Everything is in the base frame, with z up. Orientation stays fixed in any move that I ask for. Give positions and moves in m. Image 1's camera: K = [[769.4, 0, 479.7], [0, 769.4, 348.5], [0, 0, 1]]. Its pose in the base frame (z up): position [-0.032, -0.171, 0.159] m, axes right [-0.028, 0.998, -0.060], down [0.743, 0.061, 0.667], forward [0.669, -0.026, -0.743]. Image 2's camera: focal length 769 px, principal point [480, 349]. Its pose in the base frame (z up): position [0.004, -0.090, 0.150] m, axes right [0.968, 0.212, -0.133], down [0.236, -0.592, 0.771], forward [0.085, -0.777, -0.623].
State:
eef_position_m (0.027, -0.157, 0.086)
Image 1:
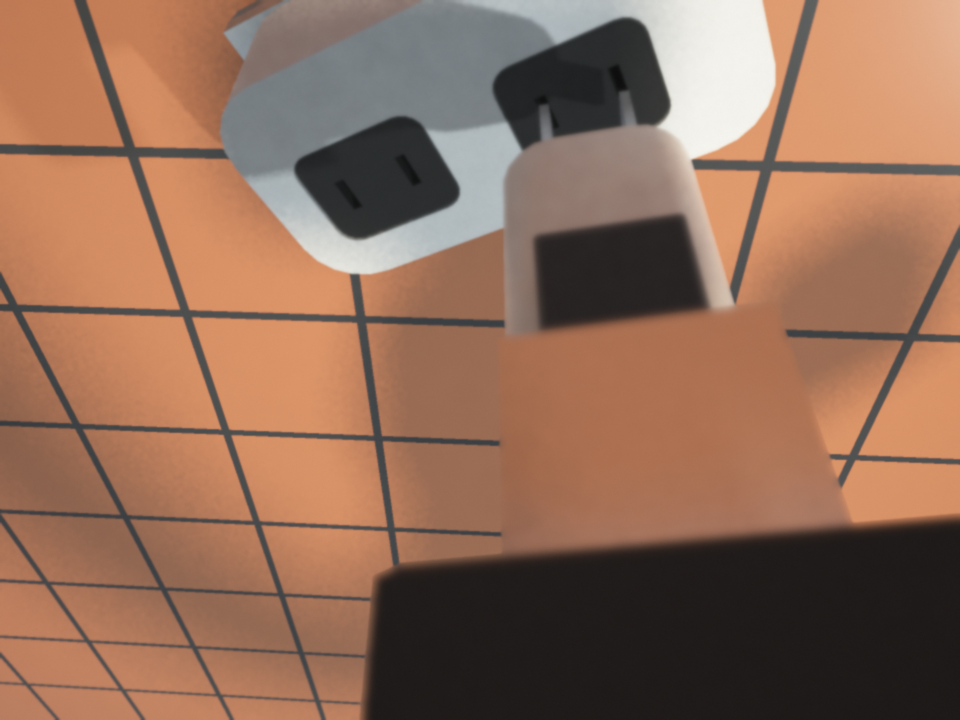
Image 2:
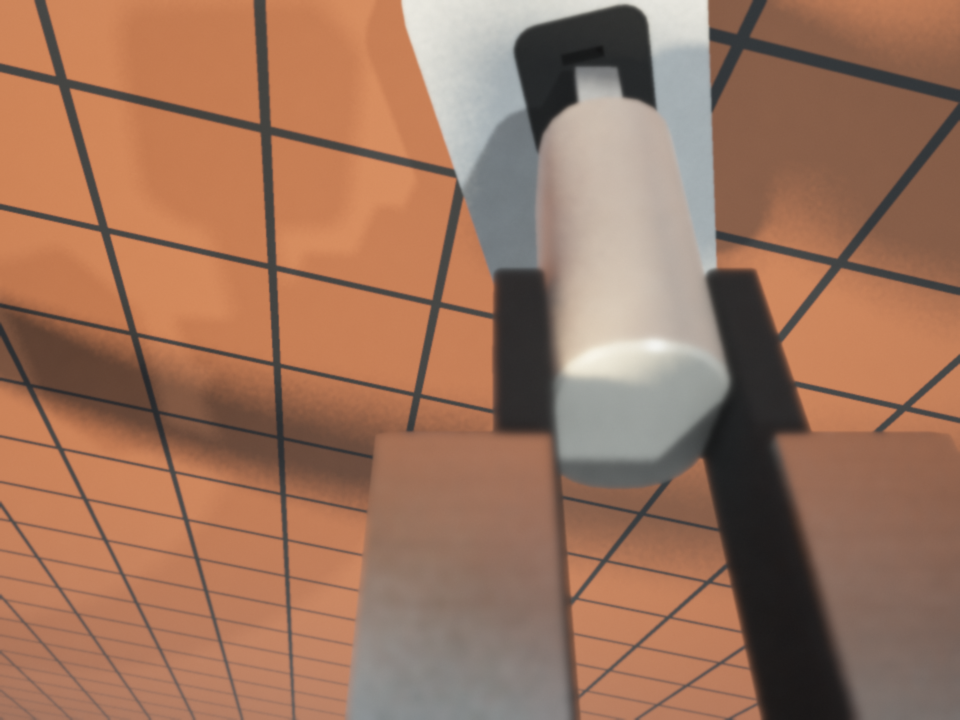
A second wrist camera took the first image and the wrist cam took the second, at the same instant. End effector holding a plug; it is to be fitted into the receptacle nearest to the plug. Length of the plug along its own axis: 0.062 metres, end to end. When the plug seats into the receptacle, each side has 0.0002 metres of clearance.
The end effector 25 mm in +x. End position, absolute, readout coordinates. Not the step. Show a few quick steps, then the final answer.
Now at (0.027, -0.157, 0.086)
Move by (0.025, 0.000, 0.000)
x: 0.027 + 0.025 = 0.052
y: -0.157 + 0.000 = -0.157
z: 0.086 + 0.000 = 0.086
Final answer: (0.052, -0.157, 0.086)

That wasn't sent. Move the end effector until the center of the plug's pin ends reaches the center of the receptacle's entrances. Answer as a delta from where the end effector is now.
(-0.001, 0.000, -0.005)
